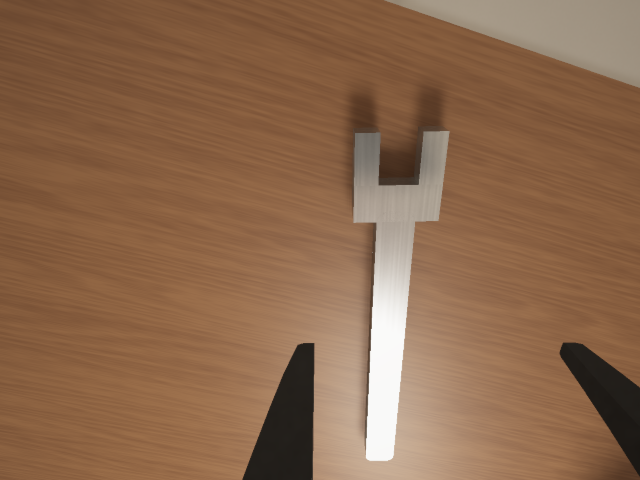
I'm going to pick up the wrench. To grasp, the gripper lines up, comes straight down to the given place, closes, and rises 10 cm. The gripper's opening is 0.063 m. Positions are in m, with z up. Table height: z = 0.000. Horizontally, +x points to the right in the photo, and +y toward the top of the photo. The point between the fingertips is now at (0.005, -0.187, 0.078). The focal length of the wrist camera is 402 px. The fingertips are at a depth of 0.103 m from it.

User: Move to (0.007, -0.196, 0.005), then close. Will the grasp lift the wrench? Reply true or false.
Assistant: true
